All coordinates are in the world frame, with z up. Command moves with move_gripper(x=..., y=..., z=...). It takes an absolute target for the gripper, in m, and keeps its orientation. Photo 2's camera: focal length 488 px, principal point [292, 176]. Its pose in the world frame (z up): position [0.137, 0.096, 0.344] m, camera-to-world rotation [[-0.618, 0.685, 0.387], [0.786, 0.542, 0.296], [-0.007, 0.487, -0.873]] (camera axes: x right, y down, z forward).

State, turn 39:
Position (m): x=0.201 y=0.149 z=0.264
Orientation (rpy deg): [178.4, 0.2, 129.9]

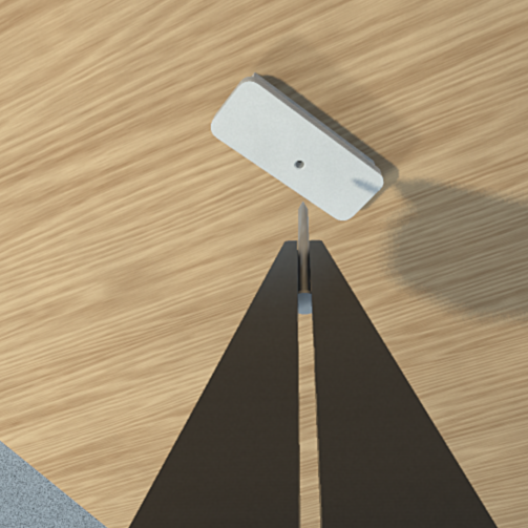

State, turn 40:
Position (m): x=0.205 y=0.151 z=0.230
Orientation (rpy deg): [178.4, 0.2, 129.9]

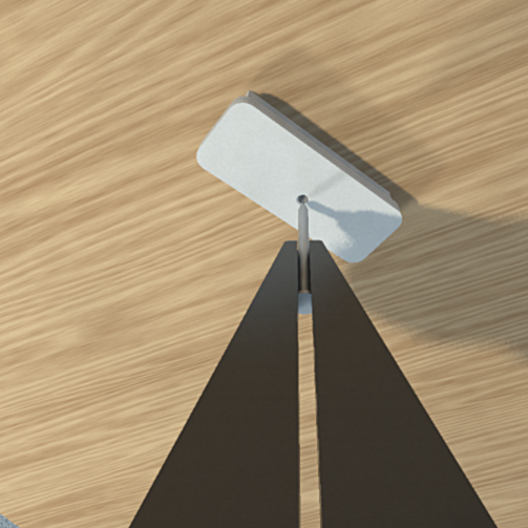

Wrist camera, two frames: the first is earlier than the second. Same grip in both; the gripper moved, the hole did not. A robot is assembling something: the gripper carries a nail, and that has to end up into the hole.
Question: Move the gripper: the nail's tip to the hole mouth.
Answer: move_gripper(x=0.205, y=0.151, z=0.229)
